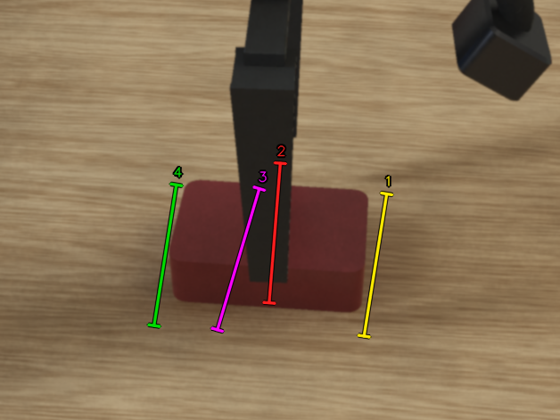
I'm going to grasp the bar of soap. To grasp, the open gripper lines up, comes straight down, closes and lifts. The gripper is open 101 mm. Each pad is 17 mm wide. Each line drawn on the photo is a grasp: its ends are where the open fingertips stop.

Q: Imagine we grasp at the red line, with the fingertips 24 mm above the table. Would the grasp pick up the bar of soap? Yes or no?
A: Yes
